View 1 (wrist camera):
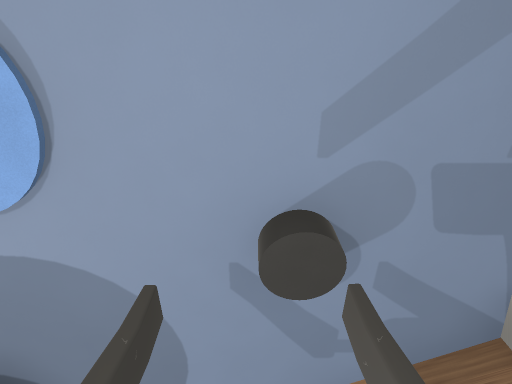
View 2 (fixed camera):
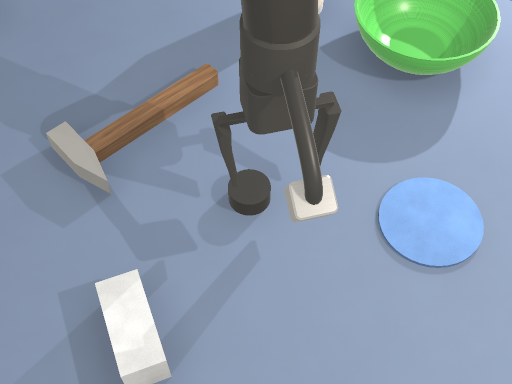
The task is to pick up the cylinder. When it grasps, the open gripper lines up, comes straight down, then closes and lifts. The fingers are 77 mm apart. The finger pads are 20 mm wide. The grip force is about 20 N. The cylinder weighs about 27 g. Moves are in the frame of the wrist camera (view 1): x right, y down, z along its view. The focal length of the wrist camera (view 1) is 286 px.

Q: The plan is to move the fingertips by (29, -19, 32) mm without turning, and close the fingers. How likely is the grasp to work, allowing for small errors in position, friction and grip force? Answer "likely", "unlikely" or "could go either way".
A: likely

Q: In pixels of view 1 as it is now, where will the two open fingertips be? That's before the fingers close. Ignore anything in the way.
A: (235, 242) and (379, 241)

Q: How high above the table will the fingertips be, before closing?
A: 6 mm

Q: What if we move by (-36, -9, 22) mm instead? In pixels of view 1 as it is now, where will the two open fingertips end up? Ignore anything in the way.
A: (102, 267) and (259, 266)

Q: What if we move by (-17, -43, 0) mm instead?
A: (118, 198) and (303, 197)
